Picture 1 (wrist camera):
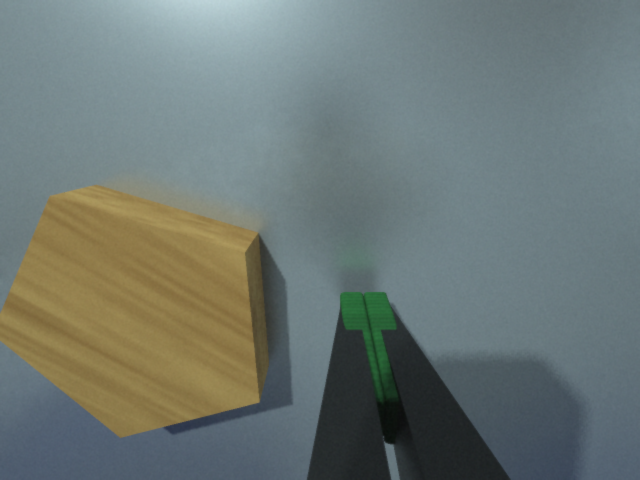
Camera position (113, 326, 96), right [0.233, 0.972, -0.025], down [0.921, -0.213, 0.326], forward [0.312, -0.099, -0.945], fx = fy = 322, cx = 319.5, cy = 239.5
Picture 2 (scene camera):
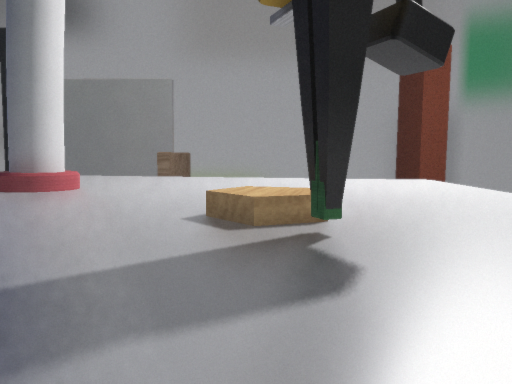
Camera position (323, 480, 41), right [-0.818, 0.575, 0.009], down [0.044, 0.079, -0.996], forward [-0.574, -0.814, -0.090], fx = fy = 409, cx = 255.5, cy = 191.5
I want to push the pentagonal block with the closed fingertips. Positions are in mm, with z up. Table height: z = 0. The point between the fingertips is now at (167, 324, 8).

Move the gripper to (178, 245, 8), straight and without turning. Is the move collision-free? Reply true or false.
false

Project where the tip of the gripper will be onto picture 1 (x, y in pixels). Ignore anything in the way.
(141, 379)
